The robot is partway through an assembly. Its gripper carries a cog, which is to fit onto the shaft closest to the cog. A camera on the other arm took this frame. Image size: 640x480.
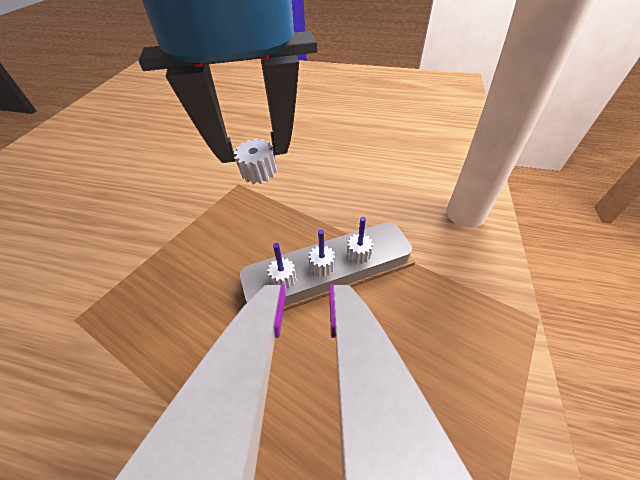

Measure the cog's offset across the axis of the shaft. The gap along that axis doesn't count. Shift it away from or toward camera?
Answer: Toward
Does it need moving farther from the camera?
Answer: No.
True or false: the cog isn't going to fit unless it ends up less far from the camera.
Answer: True
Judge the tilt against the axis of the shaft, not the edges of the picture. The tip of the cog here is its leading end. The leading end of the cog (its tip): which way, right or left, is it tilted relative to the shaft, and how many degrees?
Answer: Right, 4.4°
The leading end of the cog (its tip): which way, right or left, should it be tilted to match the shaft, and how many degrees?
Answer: Left, 4.4°
